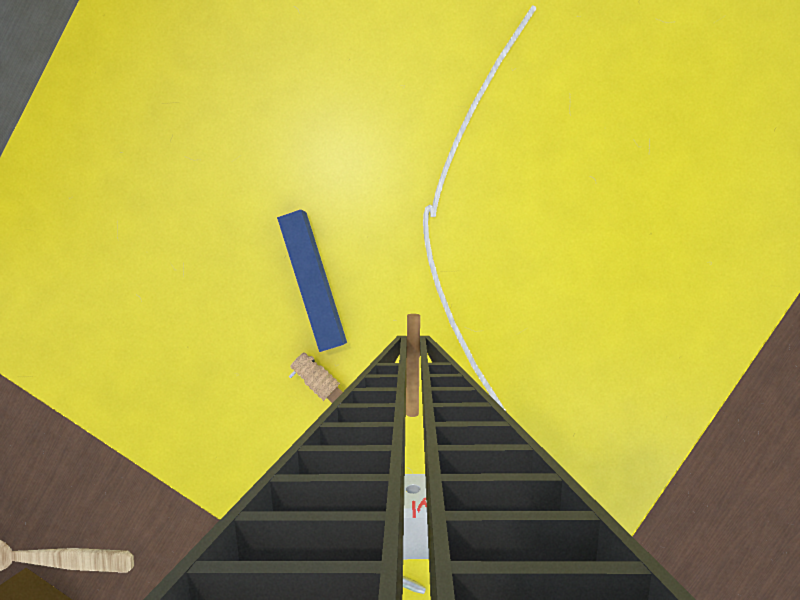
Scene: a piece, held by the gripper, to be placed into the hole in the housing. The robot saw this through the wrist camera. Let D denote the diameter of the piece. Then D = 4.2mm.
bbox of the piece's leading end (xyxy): [405, 411, 418, 417]
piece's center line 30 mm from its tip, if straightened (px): (411, 325)
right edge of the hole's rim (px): (419, 488)
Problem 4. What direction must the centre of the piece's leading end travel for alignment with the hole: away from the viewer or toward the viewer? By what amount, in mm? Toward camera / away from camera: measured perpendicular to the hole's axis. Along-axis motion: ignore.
toward, 1.2 mm
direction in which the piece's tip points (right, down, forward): [-0.01, 0.98, 0.21]
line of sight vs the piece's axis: 65 deg
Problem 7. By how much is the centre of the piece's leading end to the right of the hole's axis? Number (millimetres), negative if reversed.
+0.1
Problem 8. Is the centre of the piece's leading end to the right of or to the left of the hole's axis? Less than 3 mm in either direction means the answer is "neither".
neither
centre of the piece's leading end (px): (412, 414)
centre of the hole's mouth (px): (412, 488)
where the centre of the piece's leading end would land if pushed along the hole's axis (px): (413, 486)
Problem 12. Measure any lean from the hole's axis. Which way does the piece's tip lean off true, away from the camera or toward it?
Toward
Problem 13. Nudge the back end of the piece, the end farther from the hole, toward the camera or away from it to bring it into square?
Toward the camera
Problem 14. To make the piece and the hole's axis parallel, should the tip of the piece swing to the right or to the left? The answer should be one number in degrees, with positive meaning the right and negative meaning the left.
+1
